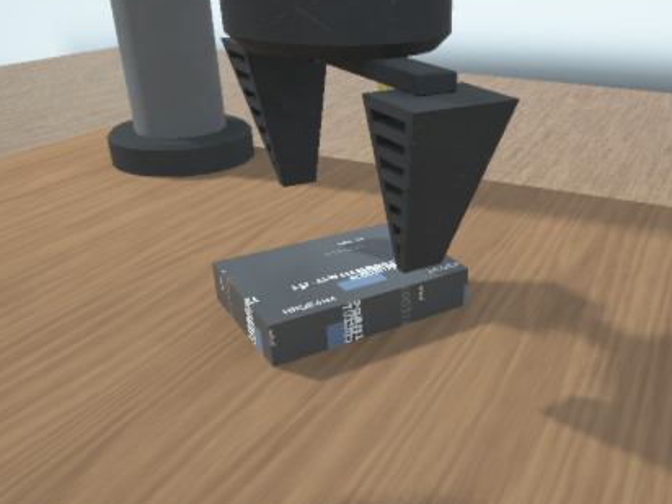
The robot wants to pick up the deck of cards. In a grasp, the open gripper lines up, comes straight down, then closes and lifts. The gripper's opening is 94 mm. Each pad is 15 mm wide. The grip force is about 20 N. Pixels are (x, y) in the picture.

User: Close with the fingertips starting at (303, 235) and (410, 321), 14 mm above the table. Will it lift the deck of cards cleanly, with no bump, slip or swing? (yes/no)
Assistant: yes
